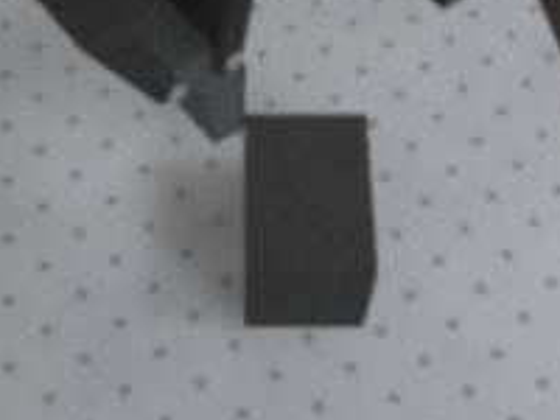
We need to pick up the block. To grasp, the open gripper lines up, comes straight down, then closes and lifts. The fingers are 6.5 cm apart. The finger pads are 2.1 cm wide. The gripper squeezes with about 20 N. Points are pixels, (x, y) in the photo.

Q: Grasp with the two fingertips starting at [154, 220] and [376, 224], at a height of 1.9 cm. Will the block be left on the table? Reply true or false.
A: false
